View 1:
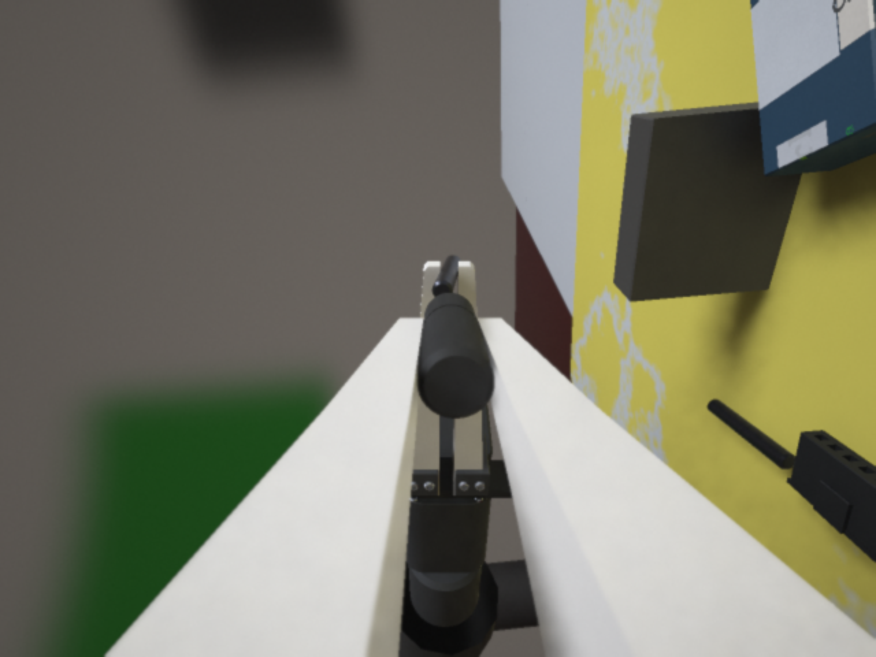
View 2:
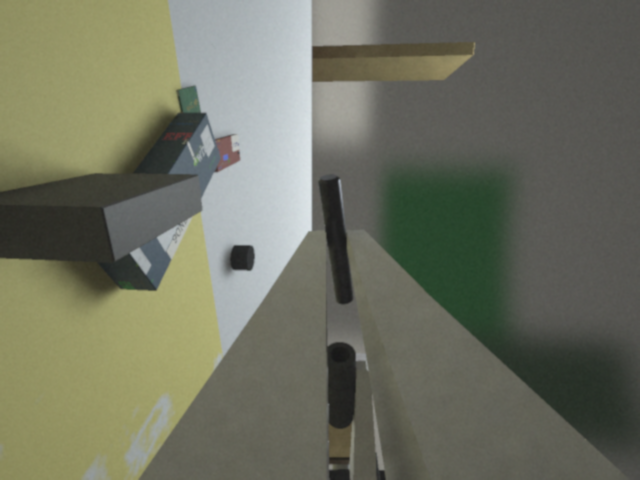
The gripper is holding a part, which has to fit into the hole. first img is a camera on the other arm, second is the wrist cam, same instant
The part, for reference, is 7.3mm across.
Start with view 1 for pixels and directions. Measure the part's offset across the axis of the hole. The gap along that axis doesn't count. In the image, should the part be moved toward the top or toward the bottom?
Bottom
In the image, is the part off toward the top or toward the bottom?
Top
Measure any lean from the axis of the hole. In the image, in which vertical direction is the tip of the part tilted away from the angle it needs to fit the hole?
Down
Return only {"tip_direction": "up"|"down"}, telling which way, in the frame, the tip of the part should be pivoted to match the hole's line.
{"tip_direction": "up"}
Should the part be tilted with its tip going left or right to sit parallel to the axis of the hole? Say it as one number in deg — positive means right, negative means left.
6.1
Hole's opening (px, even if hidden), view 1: (449, 317)
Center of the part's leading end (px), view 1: (442, 291)
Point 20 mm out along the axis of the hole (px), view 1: (448, 301)
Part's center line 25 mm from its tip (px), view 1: (448, 275)
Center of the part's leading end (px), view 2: (344, 300)
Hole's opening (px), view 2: (339, 354)
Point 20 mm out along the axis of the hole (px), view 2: (340, 322)
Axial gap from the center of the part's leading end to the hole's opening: 30.8 mm
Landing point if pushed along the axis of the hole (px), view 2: (343, 352)
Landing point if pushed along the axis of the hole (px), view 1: (443, 313)
